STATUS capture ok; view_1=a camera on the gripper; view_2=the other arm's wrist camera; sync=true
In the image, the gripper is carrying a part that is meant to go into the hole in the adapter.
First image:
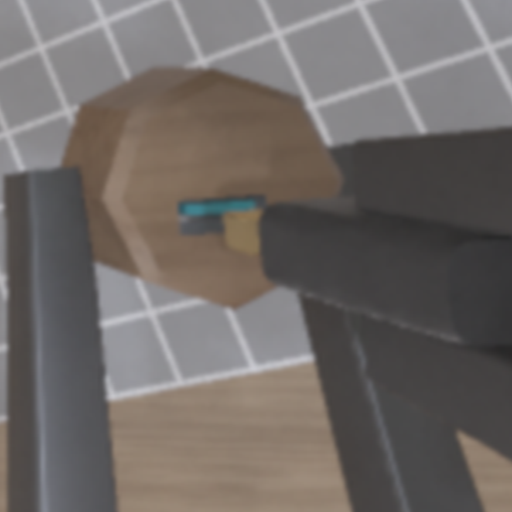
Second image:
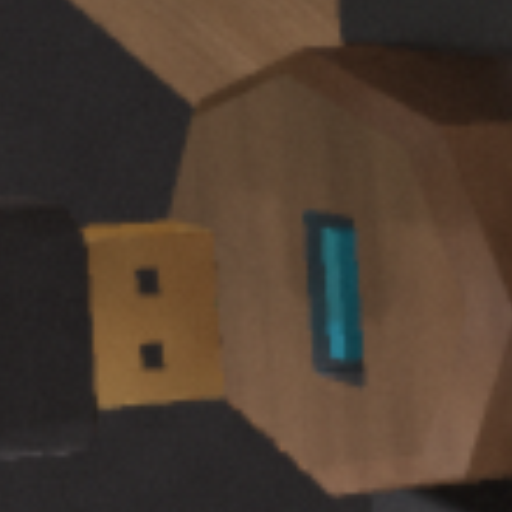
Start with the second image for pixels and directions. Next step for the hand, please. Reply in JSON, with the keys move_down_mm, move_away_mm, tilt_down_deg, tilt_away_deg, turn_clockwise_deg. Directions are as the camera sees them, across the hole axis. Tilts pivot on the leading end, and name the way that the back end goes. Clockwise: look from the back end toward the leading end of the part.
{"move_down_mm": 0.0, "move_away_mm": 0.0, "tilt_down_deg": 0, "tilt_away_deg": 0, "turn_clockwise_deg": 0}
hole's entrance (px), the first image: (223, 215)
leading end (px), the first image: (270, 226)
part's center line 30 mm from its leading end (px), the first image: (435, 265)
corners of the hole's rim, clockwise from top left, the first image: (177, 201), (266, 193), (269, 229), (180, 236)
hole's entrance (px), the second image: (333, 296)
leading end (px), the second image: (198, 307)
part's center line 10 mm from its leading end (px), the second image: (75, 316)
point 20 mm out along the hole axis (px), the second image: (90, 315)
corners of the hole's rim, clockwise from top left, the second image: (302, 207), (354, 217), (365, 389), (313, 373)
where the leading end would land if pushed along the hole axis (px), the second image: (333, 296)
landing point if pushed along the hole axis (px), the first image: (223, 215)

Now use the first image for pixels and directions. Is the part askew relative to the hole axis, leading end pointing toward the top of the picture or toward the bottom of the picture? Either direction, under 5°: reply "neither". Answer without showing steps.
neither
